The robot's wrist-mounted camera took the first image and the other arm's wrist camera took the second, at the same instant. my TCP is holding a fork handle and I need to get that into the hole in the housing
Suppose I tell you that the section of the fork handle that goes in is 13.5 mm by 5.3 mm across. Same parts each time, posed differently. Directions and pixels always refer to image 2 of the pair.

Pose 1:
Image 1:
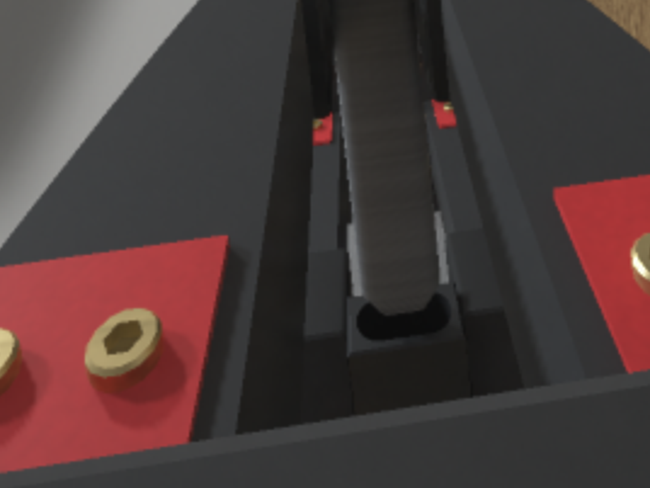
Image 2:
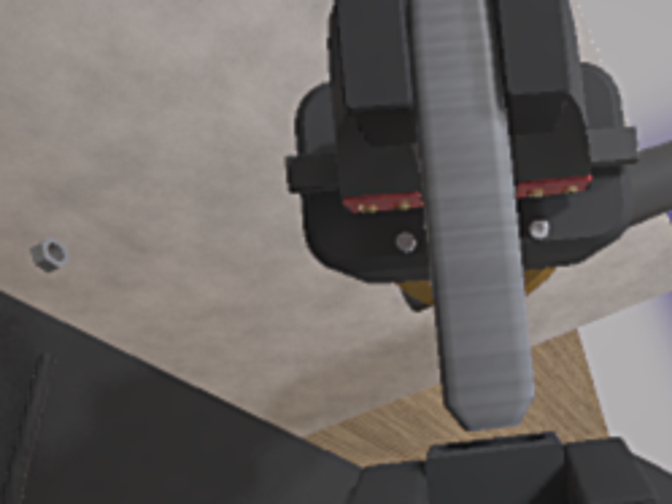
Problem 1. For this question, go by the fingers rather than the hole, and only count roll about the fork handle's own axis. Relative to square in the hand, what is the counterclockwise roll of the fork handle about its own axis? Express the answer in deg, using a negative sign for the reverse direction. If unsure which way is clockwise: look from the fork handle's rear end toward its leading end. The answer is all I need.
0.0
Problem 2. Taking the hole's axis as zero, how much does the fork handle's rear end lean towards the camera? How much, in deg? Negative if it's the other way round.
0.0
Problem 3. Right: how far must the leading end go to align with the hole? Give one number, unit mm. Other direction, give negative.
0
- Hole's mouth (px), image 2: (493, 442)
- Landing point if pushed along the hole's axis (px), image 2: (493, 442)

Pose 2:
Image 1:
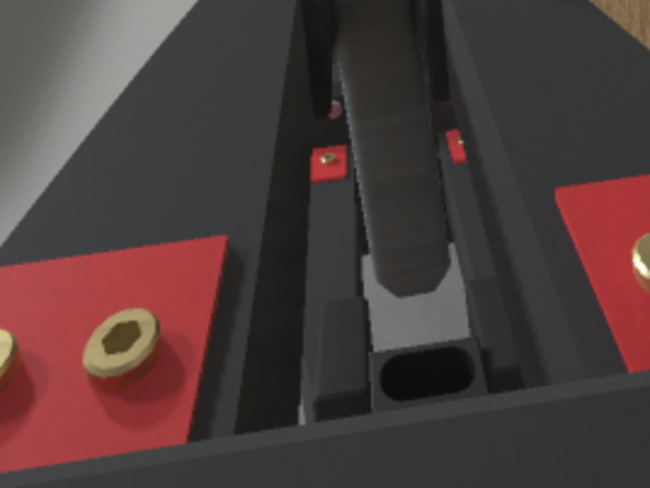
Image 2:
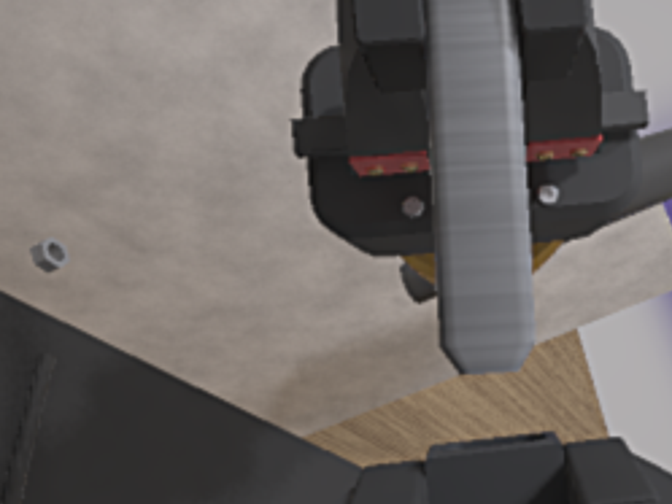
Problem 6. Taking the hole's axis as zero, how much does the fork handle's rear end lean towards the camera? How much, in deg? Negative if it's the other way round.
-3.1
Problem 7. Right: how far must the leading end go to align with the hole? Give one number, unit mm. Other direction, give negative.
0
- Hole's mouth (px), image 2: (493, 442)
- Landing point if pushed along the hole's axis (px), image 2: (497, 448)

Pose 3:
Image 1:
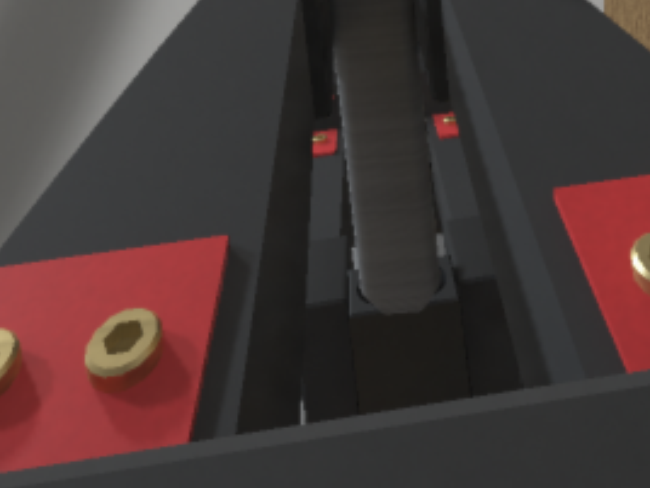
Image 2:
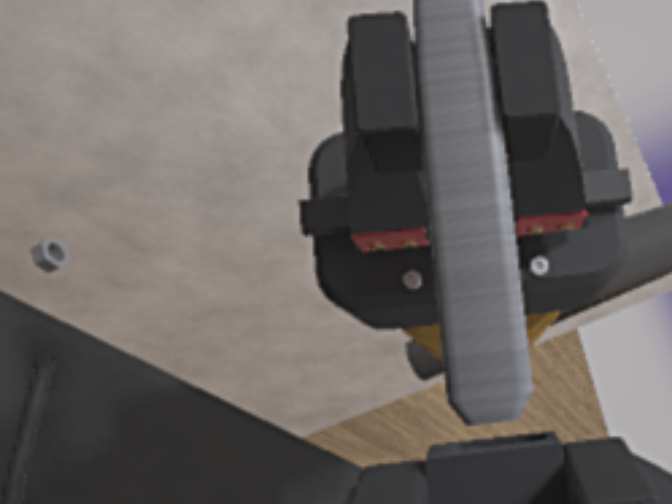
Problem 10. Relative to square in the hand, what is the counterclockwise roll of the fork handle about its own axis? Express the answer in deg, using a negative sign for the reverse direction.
-4.4
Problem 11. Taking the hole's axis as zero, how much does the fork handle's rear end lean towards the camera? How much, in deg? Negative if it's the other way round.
-5.8
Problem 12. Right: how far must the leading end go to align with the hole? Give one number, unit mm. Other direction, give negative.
0
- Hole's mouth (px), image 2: (493, 442)
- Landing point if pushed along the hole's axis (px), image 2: (494, 435)

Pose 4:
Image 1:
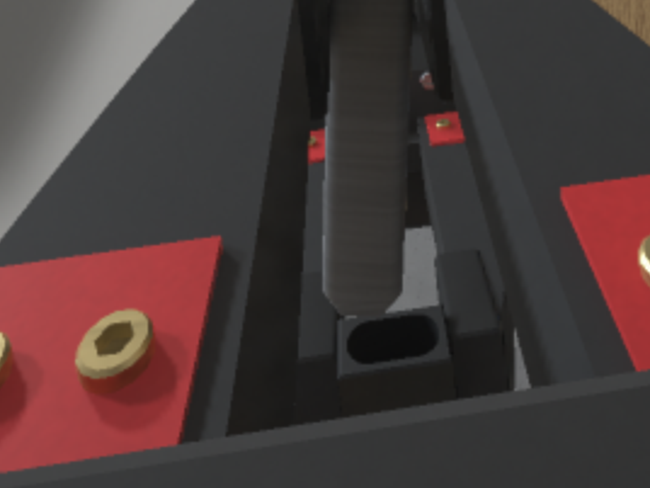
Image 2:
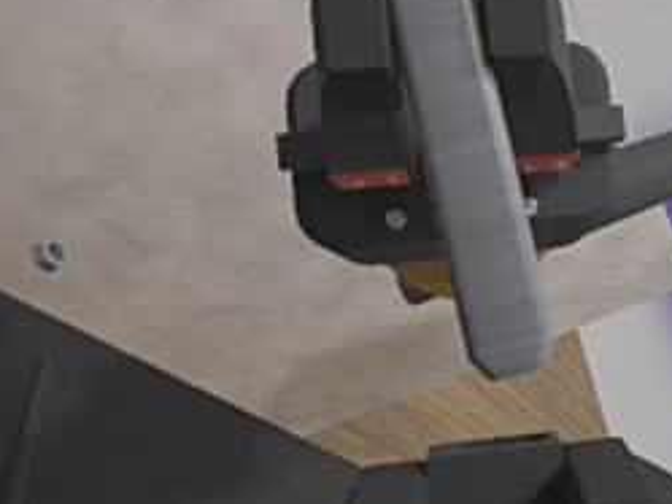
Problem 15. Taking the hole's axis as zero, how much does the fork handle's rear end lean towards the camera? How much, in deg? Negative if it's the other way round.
0.2
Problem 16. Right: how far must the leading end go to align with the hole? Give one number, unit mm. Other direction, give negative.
-5
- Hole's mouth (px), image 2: (493, 442)
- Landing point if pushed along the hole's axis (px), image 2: (523, 436)
